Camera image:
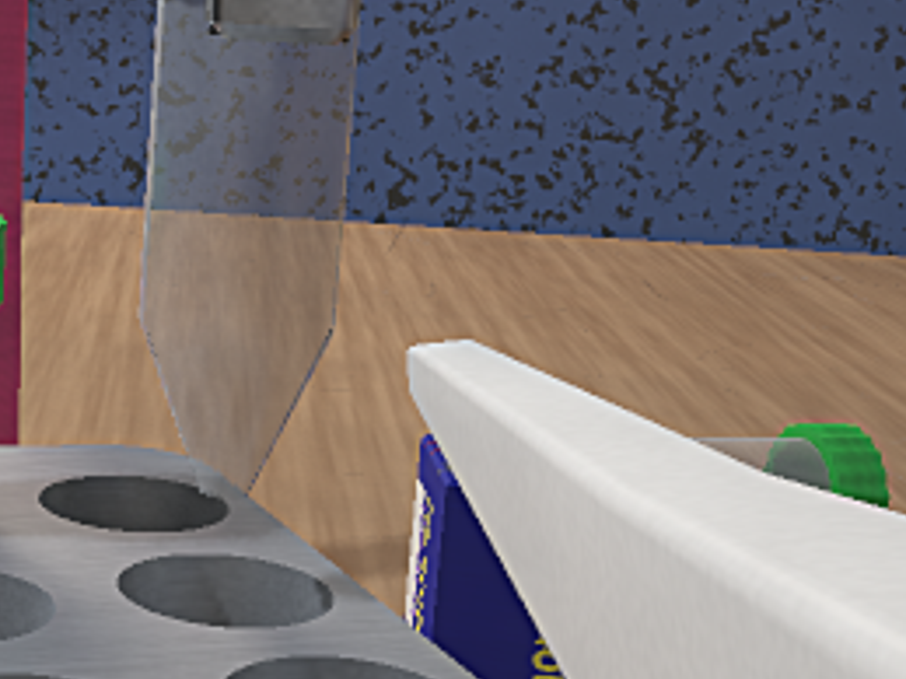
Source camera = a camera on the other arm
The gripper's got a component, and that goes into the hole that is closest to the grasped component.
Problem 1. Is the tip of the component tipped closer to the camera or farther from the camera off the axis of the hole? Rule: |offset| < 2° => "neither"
neither

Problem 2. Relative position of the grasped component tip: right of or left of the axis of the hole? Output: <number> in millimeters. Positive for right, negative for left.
-1

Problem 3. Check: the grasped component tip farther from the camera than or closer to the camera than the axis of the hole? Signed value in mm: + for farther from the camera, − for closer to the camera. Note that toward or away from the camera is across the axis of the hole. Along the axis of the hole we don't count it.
0
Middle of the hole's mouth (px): (225, 589)
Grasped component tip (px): (224, 492)
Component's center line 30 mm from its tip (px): (248, 157)
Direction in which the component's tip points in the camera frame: [-0.05, 0.98, 0.19]
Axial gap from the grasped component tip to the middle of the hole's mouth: 9 mm
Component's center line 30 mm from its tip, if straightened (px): (248, 157)
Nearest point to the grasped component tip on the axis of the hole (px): (232, 493)
